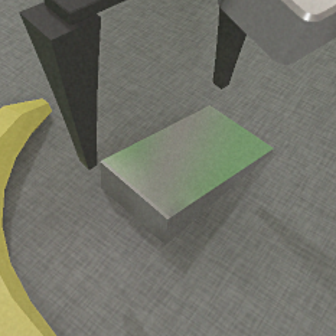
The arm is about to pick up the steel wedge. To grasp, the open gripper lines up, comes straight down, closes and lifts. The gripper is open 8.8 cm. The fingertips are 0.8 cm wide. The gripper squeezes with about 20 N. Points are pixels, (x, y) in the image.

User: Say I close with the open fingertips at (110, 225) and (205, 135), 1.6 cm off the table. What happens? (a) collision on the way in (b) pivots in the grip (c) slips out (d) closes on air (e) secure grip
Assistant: c
